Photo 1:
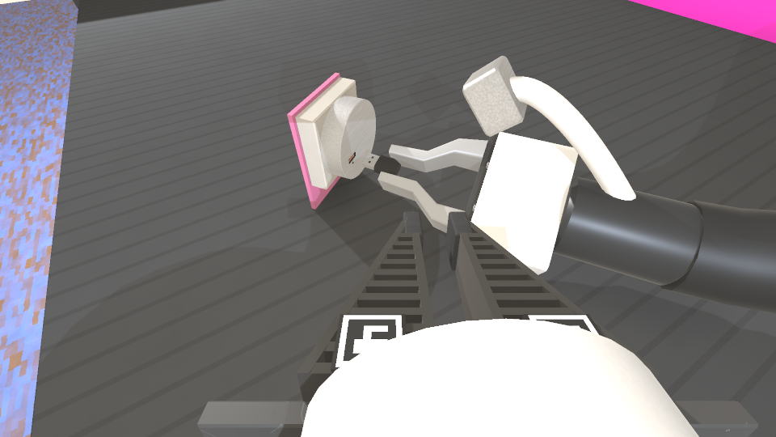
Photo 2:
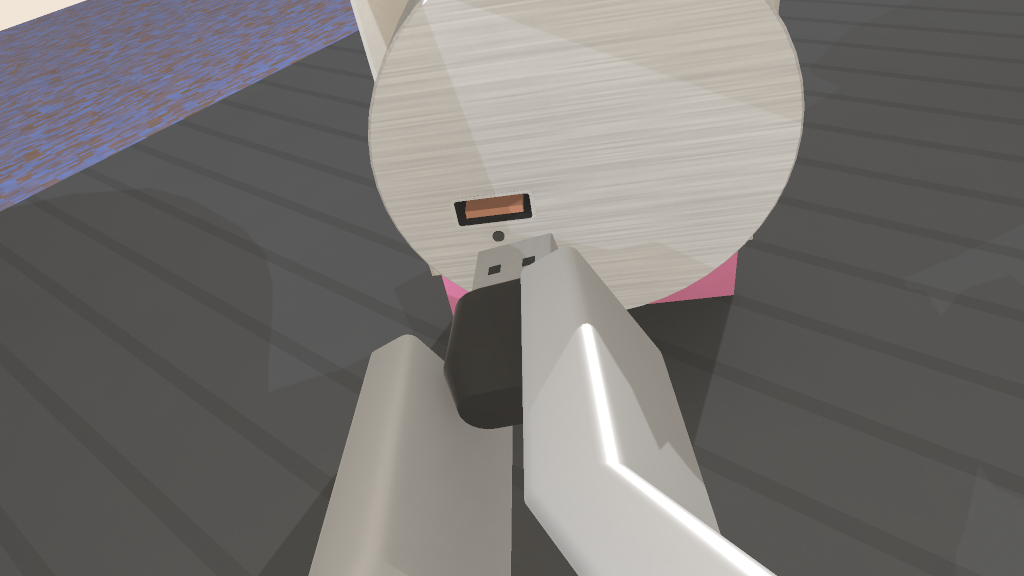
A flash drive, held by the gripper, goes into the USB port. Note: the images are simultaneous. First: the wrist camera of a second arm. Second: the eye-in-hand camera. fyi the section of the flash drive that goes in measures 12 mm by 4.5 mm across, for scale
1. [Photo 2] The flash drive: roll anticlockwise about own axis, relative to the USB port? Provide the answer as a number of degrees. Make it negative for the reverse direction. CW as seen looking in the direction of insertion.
12

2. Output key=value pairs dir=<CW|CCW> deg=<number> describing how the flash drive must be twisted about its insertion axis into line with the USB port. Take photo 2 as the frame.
dir=CW deg=12

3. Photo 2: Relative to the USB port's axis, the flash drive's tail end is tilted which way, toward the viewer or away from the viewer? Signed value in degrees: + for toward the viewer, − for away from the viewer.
-1

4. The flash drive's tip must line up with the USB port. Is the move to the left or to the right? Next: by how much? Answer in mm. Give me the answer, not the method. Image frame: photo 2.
Left, 4 mm

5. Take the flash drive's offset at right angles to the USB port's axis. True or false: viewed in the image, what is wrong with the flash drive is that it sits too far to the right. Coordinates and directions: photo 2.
True

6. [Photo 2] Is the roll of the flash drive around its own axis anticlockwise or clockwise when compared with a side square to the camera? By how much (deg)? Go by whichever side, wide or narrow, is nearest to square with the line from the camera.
Anticlockwise, 25°

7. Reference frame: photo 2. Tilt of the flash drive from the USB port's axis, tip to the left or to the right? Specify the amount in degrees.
Right, 4°

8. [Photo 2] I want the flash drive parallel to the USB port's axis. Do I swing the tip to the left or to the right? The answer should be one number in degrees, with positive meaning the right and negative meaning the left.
-4

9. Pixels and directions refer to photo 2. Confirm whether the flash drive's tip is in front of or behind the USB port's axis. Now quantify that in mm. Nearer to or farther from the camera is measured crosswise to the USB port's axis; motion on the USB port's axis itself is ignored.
Behind, 1 mm

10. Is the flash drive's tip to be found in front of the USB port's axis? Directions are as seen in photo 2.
No

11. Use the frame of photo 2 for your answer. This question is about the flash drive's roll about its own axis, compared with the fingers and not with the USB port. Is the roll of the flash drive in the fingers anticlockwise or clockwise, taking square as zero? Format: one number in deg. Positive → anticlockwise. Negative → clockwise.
-15
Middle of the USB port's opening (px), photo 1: (352, 157)
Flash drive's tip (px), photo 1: (365, 159)
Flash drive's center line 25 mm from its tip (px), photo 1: (392, 168)
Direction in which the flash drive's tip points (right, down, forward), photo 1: [-0.90, -0.34, 0.29]
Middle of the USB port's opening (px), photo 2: (493, 209)
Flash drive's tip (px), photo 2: (519, 252)
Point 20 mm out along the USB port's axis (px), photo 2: (489, 289)
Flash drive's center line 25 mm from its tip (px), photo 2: (507, 377)
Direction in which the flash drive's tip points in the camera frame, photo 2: [0.06, -0.66, 0.75]
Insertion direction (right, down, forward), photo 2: [0.00, -0.65, 0.76]
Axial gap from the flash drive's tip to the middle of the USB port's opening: 10 mm
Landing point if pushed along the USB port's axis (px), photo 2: (519, 215)
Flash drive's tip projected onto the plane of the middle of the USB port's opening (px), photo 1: (354, 156)
